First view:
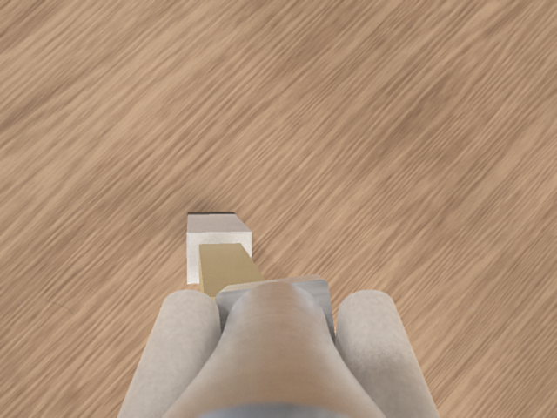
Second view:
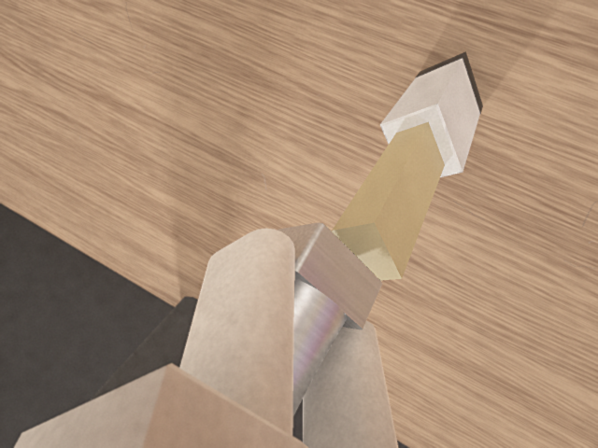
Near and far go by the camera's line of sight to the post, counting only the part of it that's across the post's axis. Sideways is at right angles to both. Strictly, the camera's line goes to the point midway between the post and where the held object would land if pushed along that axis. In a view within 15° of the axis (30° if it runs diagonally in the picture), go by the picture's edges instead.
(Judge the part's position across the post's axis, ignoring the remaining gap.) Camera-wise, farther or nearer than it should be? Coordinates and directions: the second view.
Nearer
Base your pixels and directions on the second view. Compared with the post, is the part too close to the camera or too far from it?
Too close
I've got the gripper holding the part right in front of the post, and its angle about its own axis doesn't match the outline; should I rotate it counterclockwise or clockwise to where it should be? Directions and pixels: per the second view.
Rotate it 7° clockwise.
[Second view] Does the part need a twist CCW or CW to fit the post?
It needs a 7° twist CW.
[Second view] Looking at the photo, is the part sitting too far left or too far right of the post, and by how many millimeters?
Too far left, 6.2 mm
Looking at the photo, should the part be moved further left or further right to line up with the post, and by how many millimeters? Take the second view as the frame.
Further right, 6.2 mm
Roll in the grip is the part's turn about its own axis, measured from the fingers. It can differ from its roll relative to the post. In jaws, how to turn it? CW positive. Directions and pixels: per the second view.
+7°
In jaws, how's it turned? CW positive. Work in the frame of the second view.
-7°
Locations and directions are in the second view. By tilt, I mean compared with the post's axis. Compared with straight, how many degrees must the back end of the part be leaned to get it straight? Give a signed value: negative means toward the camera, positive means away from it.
-18°
